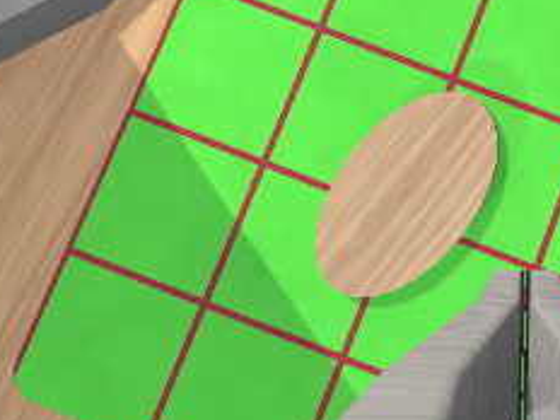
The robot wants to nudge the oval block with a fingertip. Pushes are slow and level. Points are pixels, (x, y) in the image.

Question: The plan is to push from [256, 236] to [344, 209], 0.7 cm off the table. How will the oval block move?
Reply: It slides along with almost no turn.

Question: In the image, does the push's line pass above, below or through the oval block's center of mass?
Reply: Through it

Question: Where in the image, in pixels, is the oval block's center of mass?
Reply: [410, 191]
